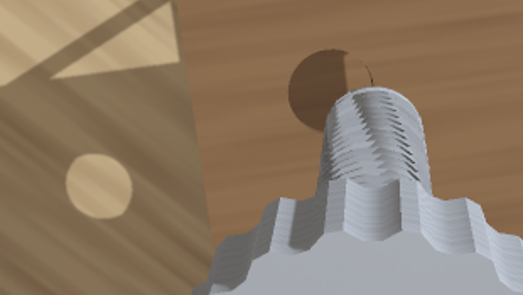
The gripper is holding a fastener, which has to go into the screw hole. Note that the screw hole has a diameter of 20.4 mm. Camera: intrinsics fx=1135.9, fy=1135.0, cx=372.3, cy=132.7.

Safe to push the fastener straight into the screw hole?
Not yet. Swing the fastener's tail end 10° right and 6° up in the image, pivoting on its tip. Shift the fastener 0.25 cm left and 0.09 cm down in the image. Then guide it straight in.
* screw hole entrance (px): (331, 92)
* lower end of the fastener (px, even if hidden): (374, 132)
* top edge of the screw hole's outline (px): (330, 49)
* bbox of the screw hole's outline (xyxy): [288, 49, 373, 134]
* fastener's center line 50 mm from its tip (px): (373, 237)
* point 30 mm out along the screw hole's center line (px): (349, 119)
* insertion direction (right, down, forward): [-0.16, -0.23, 0.96]
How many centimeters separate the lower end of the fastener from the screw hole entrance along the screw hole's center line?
Unclear from nearly end-on: probably 2.70 to 5.50 cm. A look from the side would settle it.
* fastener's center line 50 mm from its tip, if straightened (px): (427, 205)
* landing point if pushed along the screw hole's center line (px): (341, 88)
